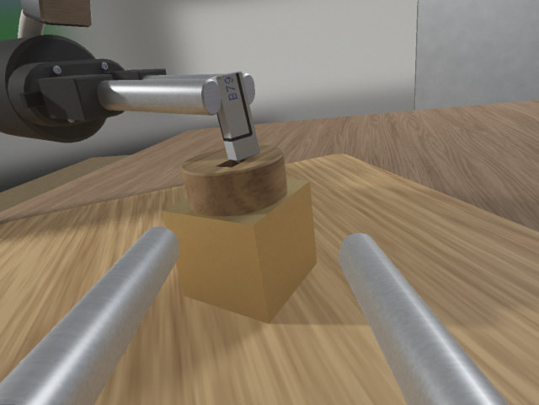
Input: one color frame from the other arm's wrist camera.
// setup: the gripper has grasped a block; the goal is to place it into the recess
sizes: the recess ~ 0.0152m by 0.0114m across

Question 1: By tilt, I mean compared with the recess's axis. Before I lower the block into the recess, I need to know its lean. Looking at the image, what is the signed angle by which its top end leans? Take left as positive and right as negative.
5°
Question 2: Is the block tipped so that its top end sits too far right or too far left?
left
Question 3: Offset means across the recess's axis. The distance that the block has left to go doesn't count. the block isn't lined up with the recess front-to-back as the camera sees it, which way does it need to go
forward, toward the camera
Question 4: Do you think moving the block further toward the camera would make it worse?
No
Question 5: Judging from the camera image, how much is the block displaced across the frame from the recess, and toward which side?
7.1 mm toward the right
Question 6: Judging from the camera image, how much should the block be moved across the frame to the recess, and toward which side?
7.1 mm toward the left
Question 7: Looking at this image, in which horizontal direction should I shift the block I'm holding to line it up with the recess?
To the left.
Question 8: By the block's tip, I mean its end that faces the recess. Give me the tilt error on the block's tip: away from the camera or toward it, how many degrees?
Toward the camera, 4°
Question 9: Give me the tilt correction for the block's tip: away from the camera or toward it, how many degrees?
Away from the camera, 4°
